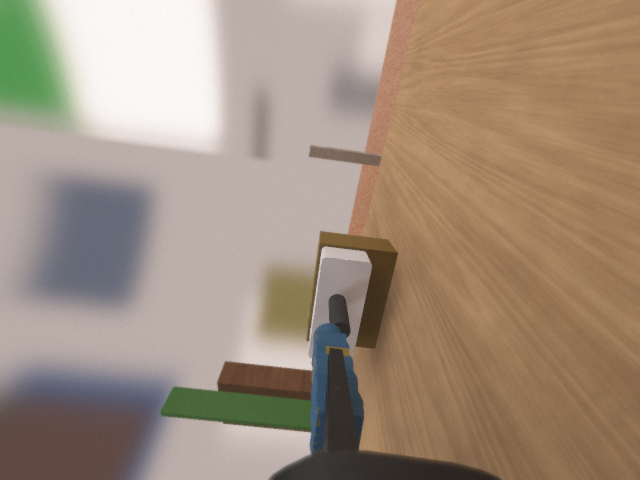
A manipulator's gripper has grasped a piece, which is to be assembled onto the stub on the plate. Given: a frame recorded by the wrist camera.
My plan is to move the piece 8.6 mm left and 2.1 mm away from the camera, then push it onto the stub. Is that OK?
No. That move goes the wrong way. Tilt the piece's rear end 2 degrees left and 11 degrees away from the camera, pivoting on its leading end. Move the piece 8.6 mm right and 2.1 mm away from the camera. Then guide it straight on.
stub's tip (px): [340, 331]
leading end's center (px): [327, 336]
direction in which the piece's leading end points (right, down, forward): [-0.02, -0.13, 0.99]
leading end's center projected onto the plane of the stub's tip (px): [327, 329]
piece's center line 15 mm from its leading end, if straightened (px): [328, 352]
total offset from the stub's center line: 8.9 mm
